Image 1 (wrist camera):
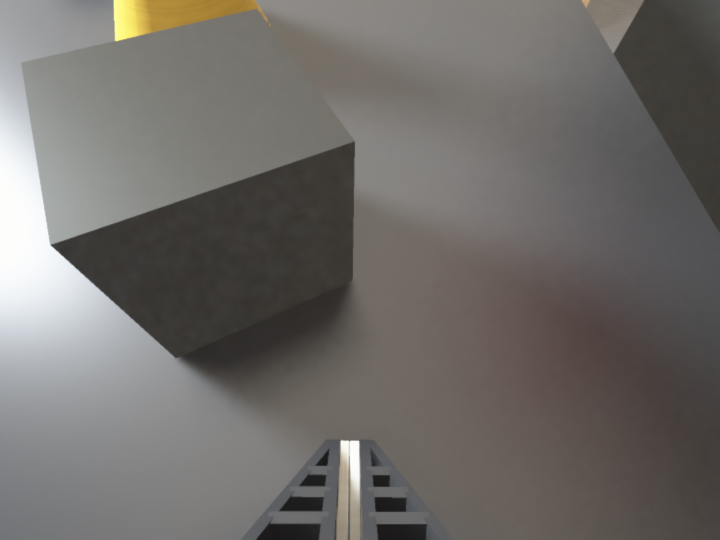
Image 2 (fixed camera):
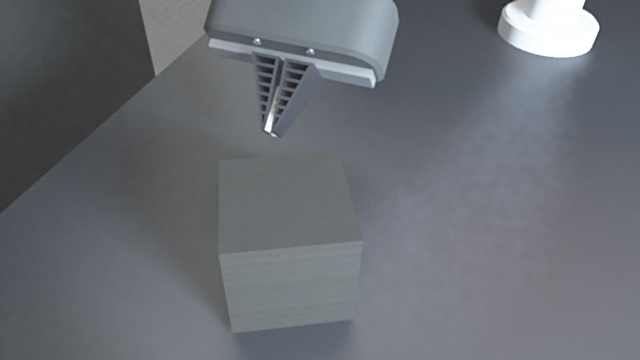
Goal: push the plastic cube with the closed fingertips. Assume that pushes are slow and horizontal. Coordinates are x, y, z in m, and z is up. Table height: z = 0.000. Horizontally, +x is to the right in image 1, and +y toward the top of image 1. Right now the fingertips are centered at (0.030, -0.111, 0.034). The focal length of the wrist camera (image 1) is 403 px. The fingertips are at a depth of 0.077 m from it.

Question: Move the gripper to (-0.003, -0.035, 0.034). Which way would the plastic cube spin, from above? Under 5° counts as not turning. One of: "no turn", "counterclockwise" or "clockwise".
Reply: counterclockwise

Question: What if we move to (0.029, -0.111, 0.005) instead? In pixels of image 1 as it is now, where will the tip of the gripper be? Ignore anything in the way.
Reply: (346, 483)

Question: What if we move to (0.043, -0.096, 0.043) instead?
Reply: (417, 383)

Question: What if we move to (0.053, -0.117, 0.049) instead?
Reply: (502, 515)

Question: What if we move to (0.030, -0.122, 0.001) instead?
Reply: (348, 536)

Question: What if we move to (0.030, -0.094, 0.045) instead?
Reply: (350, 372)
